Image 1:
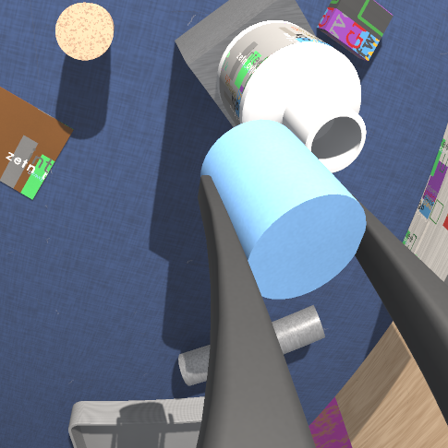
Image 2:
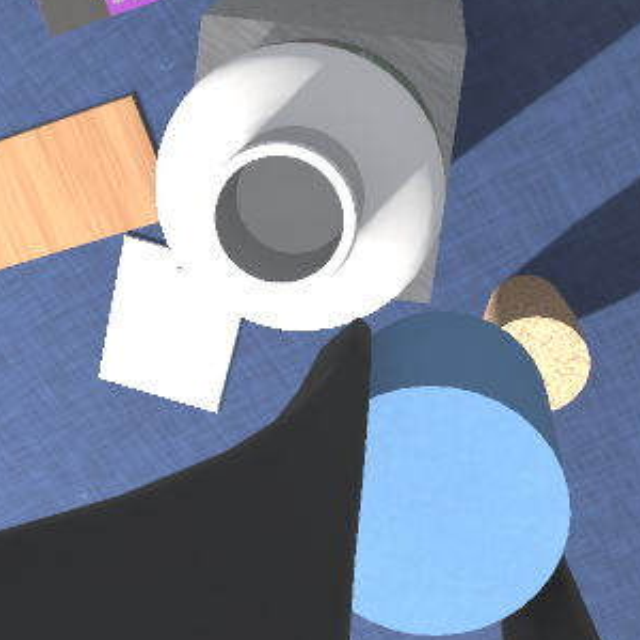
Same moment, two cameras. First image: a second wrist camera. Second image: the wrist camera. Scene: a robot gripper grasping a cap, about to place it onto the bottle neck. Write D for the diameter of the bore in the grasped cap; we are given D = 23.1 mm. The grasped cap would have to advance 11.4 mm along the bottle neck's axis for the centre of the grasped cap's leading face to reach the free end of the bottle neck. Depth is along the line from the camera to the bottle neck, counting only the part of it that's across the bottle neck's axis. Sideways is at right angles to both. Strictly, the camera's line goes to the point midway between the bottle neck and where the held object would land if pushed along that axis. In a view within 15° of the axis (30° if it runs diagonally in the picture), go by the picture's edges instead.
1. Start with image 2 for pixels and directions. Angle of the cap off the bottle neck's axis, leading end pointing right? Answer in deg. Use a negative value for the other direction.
4

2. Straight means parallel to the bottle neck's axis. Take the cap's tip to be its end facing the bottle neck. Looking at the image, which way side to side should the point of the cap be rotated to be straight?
Left

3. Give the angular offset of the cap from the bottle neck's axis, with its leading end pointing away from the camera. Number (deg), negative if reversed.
3

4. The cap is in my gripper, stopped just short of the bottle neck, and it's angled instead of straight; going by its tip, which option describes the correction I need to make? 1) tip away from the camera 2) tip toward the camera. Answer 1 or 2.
2

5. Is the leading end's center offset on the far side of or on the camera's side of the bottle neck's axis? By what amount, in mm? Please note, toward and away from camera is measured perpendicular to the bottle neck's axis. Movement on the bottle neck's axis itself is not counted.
18.6 mm to the far side

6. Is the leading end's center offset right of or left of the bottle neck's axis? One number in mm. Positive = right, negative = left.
25.3
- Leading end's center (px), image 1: [251, 168]
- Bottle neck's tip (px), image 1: [337, 143]
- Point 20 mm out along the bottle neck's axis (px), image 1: [370, 180]
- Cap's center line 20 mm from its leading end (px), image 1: [285, 216]
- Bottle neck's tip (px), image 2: [278, 219]
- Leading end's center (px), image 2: [442, 414]
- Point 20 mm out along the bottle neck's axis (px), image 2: [256, 254]
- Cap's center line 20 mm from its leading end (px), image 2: [436, 473]
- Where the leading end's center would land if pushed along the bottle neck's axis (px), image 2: [440, 382]
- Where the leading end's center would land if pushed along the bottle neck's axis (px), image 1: [238, 146]
